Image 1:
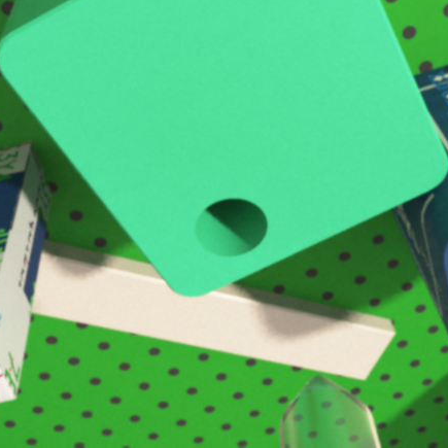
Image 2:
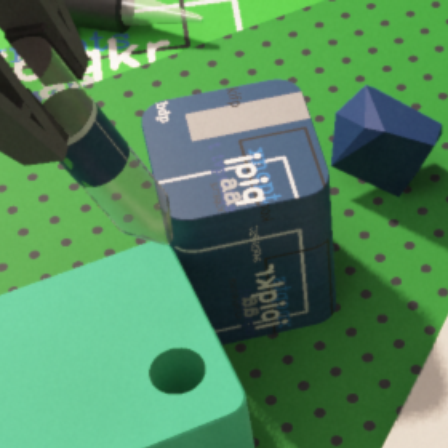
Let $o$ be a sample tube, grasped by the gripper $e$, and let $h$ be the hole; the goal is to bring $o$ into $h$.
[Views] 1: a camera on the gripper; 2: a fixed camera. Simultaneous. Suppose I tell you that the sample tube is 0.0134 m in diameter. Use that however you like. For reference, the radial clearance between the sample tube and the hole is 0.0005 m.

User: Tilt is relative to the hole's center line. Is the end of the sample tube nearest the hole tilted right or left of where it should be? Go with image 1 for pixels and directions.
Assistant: right
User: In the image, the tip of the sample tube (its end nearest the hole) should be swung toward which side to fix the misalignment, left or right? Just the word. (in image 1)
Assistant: left
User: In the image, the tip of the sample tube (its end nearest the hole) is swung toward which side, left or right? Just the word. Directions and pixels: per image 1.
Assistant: right
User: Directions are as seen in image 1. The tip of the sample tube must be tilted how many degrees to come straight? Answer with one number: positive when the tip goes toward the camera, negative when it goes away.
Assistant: +18.2°
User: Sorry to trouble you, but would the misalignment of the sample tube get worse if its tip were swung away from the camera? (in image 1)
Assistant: Yes
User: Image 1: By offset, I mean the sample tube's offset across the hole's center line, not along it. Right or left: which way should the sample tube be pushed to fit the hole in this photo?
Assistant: It should be pushed to the left.
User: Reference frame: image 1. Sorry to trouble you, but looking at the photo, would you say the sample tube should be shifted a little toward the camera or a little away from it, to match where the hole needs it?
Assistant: toward
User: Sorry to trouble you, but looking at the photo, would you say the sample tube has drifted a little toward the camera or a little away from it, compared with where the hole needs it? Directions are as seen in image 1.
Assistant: away
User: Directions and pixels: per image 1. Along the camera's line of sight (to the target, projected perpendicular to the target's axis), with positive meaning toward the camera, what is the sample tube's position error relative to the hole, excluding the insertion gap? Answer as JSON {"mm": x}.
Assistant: {"mm": -3.4}
